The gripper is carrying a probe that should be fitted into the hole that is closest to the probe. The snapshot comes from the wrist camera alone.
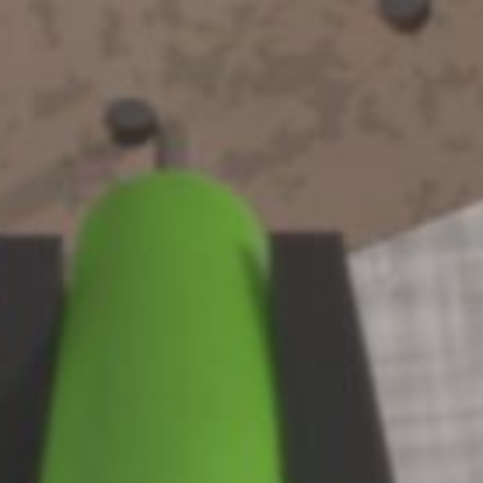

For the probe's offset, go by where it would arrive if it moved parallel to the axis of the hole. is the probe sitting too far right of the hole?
yes

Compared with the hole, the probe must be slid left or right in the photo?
Left
